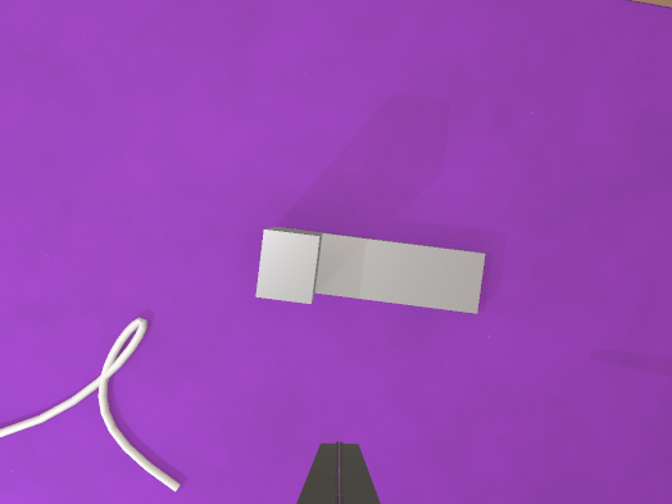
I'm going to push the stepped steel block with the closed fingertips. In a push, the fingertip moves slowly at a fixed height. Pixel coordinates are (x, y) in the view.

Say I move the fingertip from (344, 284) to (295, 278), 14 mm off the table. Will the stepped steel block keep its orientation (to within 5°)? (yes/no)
no

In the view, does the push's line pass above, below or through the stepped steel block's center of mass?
Below it

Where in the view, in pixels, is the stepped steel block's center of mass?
(334, 266)
